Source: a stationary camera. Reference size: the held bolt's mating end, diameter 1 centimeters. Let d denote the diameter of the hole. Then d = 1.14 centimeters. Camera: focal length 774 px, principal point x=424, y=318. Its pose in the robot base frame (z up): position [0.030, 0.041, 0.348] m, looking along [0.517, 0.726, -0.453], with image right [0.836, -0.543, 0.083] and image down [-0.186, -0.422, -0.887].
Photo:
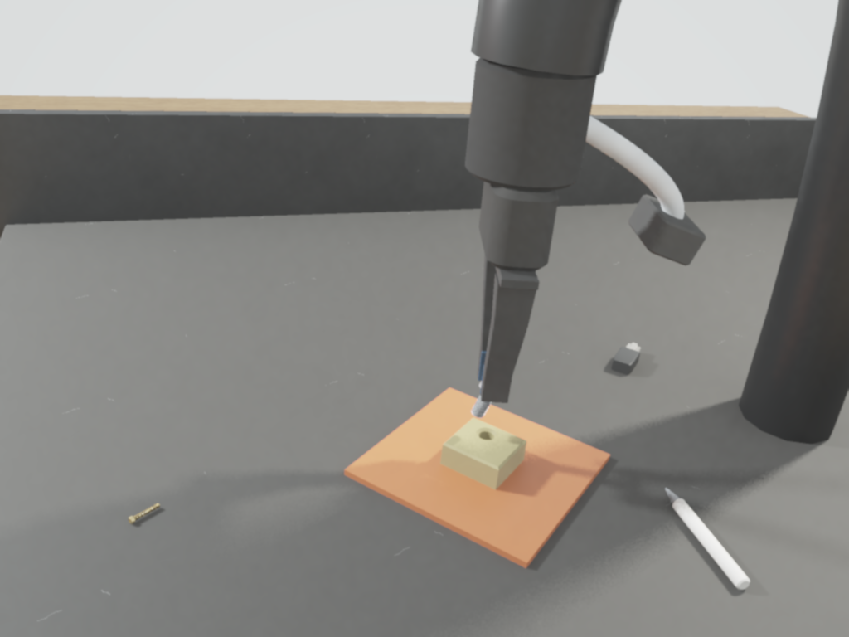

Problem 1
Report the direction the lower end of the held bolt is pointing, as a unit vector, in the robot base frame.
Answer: [-0.17, 0.26, -0.95]
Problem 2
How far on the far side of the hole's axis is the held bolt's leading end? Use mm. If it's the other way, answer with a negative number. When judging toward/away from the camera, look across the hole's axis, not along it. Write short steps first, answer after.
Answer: Lower end at x=477, y=413, hole at x=486, y=433
Gap along the axis ≈ 17.3 mm
Pushed straight in, it lands at x=474, y=433
Its miss has a component of 1.6 px nearer to the camera
Scale that way ≈ 0.8 px/mm
Offset = 1.6 / 0.8 = 2.0 mm
Answer: -2.0
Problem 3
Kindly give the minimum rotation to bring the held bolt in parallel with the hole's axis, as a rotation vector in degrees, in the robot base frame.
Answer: [-15, -10, 0]
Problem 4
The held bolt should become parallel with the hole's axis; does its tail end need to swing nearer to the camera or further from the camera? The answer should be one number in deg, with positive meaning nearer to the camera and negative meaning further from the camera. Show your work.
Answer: Lower end at x=477, y=413
10 mm back along its center line: x=482, y=403
If it were straight, that would be at x=478, y=401
The difference has a component of 0.7 px nearer to the camera
At about 0.77 px/mm, that's 0.7 / 0.77 = 0.9 mm
Its tail end leans asin(0.9 / 10) = 5° that way, so its lower end points further from the camera
Answer: -5
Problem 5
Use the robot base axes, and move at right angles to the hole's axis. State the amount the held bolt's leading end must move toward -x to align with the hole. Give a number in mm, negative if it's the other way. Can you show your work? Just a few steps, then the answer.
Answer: Move to the right ≈ 8.7 mm, along [0.75, -0.66, 0.00]
Move further from the camera ≈ 2.0 mm, along [0.66, 0.75, 0.00]
x: 8.7 × 0.75 + 2.0 × 0.66 = 7.8 mm
Answer: -7.8
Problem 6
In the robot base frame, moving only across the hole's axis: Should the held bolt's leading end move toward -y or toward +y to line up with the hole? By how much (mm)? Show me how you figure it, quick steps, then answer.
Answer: Move to the right ≈ 8.7 mm, along [0.75, -0.66, 0.00]
Move further from the camera ≈ 2.0 mm, along [0.66, 0.75, 0.00]
y: 8.7 × -0.66 + 2.0 × 0.75 = -4.2 mm
Answer: 4.2 mm -y
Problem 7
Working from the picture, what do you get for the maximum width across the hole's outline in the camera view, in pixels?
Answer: 16
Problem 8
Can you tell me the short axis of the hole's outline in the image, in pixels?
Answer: 9
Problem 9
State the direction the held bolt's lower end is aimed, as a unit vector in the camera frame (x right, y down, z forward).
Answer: [-0.36, 0.76, 0.54]
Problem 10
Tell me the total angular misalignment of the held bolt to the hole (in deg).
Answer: 18
